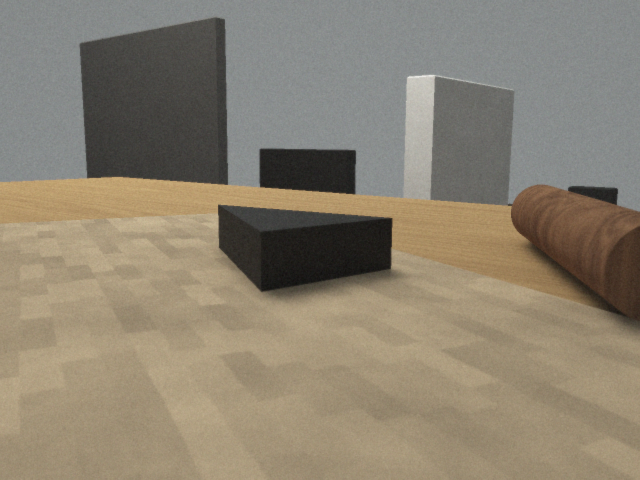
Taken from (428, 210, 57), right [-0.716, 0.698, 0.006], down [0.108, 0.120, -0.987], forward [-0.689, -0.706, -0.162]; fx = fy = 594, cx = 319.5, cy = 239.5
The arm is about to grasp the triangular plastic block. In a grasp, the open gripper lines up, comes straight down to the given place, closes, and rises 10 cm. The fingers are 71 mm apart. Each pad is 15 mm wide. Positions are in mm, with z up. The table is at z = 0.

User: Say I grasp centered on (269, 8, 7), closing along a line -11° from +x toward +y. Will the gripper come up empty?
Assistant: Yes.
